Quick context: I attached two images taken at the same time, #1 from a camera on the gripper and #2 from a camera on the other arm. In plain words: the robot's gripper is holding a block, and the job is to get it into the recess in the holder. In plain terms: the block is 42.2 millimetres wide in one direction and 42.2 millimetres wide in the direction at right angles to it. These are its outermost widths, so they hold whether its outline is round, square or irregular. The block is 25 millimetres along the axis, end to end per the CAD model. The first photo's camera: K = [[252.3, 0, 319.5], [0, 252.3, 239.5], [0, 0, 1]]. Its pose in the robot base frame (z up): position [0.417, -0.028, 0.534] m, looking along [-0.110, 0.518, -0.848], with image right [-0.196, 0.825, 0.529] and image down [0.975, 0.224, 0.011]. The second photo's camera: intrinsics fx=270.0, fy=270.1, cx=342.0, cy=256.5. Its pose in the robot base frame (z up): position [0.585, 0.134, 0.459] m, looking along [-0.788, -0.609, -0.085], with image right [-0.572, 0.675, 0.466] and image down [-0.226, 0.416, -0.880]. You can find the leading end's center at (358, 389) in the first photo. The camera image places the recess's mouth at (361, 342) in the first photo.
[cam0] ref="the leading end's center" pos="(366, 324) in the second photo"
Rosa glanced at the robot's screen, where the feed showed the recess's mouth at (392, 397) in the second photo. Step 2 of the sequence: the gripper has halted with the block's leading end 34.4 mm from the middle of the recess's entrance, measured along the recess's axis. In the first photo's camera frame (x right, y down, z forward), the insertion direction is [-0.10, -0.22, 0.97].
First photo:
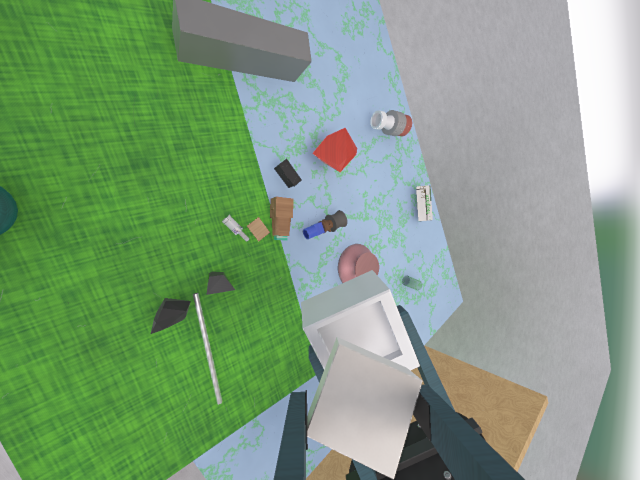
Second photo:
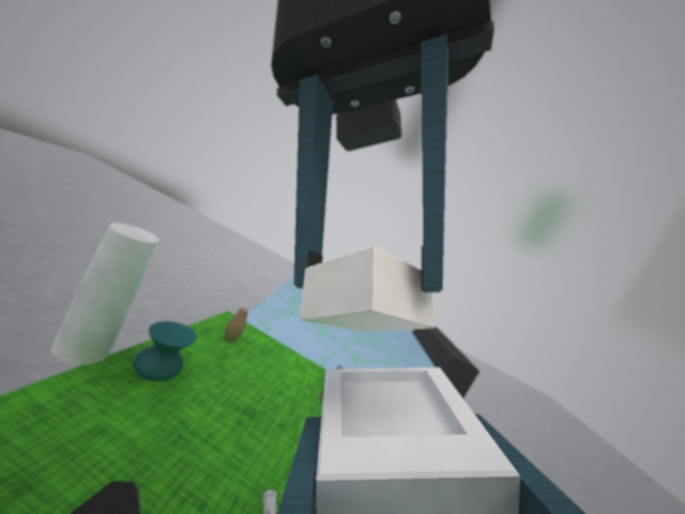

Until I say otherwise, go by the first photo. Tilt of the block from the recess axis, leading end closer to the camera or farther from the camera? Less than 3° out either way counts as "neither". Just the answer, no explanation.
Farther
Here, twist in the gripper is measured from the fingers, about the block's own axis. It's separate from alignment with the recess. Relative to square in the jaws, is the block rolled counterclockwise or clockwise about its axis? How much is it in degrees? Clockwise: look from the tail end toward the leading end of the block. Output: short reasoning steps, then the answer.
Across its leading end, its midline runs from (323, 373) to (393, 405)
Square in the fingers, that would run from (321, 390) to (395, 388)
So it's rolled about 25° clockwise
Answer: Clockwise, 25°
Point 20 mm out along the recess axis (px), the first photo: (369, 362)
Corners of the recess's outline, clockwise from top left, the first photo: (316, 329), (380, 300), (402, 354), (342, 381)
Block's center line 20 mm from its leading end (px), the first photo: (363, 403)
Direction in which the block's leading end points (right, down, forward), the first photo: [0.02, 0.23, 0.97]
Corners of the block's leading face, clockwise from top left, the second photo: (301, 320), (372, 312), (432, 328), (362, 332)
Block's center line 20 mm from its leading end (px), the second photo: (367, 280)
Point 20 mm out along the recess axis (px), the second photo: (392, 355)
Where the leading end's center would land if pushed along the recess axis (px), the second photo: (366, 398)
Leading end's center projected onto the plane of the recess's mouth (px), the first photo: (345, 349)
